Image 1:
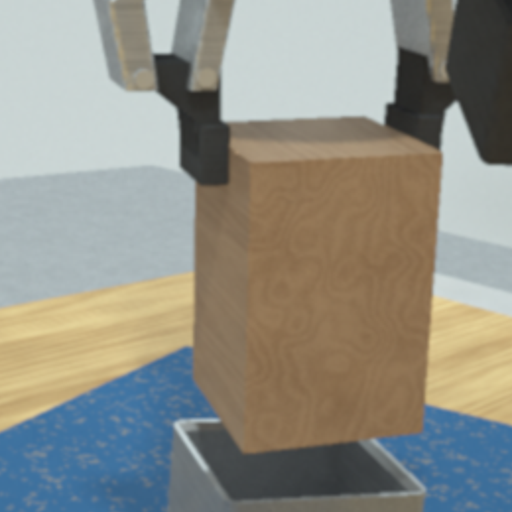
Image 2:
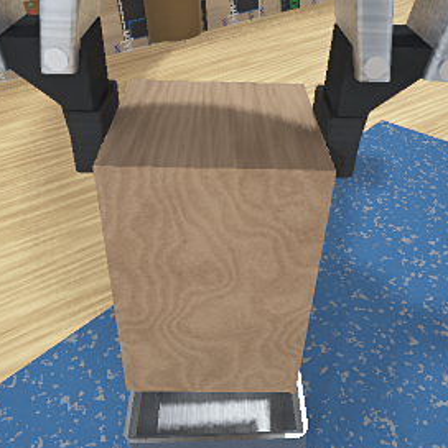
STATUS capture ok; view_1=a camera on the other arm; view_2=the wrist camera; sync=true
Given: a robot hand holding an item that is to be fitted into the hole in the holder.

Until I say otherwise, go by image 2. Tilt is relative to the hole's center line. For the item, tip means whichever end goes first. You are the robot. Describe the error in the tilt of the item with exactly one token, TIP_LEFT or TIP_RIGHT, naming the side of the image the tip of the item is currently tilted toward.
TIP_LEFT

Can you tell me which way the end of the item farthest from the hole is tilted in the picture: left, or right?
Right

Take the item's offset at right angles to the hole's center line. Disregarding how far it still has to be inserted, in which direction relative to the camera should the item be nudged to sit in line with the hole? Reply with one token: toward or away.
toward

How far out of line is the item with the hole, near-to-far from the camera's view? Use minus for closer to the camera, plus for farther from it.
+2 mm

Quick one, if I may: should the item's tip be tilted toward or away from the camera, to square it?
Away

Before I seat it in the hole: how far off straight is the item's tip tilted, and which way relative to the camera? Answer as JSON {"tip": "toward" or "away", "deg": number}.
{"tip": "toward", "deg": 2}

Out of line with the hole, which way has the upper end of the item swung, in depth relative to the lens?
Away from the lens
